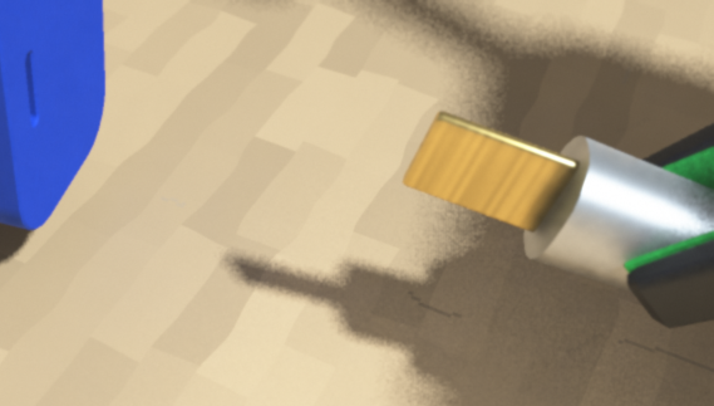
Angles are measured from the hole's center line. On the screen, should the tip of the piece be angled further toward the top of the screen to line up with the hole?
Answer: No

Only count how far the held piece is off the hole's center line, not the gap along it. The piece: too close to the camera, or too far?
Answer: Too close

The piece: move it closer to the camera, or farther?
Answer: Farther

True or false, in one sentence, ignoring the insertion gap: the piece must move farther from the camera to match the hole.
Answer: True, it must move farther from the camera.

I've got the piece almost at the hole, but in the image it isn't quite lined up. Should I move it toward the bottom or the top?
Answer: bottom

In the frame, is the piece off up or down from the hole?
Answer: up

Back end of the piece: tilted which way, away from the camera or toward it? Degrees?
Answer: Away from the camera, 9°

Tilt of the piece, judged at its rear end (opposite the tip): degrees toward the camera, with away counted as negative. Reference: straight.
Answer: -9°

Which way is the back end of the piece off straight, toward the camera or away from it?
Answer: Away from the camera, by 9°.
